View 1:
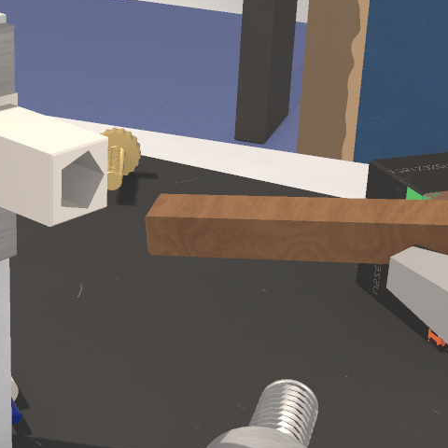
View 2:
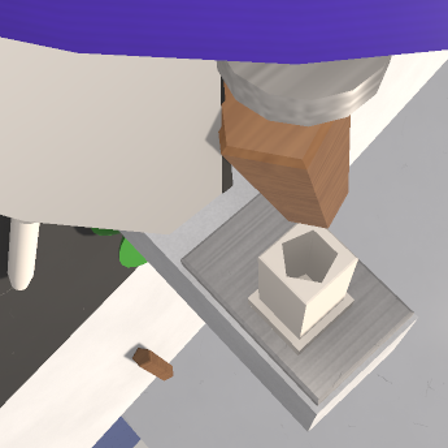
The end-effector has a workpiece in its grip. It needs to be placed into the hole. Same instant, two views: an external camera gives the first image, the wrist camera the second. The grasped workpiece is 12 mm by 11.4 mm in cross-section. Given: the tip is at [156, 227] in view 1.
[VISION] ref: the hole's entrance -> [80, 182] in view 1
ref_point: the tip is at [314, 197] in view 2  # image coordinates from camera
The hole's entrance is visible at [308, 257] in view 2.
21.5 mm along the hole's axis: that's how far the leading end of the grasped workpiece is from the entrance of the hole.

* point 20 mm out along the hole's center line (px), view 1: [157, 210]
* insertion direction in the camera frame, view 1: [-0.81, -0.30, 0.50]
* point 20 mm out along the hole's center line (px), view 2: [315, 216]
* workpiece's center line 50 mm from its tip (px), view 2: [292, 143]
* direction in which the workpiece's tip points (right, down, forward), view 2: [0.12, -0.05, 0.99]
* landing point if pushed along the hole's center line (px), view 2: [306, 243]
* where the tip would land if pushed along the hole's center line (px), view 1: [73, 195]
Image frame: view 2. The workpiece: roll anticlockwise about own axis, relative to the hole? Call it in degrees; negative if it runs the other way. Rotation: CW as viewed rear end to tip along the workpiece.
-1.4
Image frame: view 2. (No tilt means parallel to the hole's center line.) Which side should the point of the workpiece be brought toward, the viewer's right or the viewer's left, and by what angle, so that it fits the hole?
The viewer's left, 3.6°
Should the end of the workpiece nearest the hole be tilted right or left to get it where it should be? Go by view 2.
left
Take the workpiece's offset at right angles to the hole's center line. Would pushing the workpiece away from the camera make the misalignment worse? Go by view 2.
Yes
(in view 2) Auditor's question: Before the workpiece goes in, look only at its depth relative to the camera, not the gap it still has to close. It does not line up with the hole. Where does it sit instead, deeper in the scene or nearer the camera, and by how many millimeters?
Deeper in the scene, 3.0 mm
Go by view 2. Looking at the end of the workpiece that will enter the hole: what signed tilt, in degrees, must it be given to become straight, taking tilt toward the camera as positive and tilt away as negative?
20.8°
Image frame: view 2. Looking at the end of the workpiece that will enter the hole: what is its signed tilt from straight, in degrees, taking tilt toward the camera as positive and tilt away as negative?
-20.8°
